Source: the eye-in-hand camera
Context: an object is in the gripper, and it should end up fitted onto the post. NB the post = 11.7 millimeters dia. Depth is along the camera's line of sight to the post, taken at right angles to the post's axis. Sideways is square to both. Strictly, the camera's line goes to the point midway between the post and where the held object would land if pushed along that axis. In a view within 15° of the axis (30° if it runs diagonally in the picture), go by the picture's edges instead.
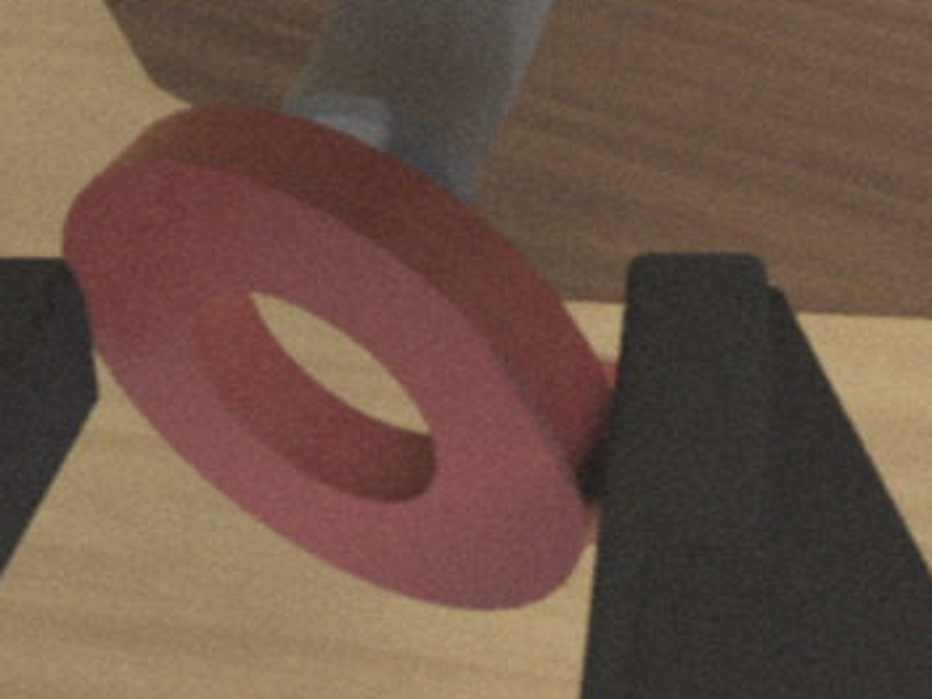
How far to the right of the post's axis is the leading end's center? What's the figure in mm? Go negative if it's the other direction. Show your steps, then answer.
Leading end at (364, 333), post at (365, 177)
Gap along the axis ≈ 9.3 mm
Pushed straight on, it lands at (428, 184)
Its miss has a component of 60.0 px right
Scale that way ≈ 18.46 px/mm
Offset = 60.0 / 18.46 = 3.3 mm
So: 3.3
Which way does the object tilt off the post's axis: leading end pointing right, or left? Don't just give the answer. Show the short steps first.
Leading end at (364, 333)
10 mm back along its center line: (233, 501)
If it were straight, that would be at (280, 525)
The difference has a component of 53.2 px left
At about 22.26 px/mm, that's 53.2 / 22.26 = 2.4 mm
Its rear end leans asin(2.4 / 10) = 14° that way, so its leading end points right
So: right
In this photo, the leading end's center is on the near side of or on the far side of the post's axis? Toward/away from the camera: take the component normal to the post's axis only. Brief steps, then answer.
Leading end at (364, 333), post at (365, 177)
Gap along the axis ≈ 9.3 mm
Pushed straight on, it lands at (428, 184)
Its miss has a component of 17.0 px to the near side
Scale that way ≈ 10.59 px/mm
Offset = 17.0 / 10.59 = 1.6 mm
So: near side
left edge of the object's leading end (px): (124, 165)
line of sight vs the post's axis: 57°
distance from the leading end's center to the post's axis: 3.6 mm
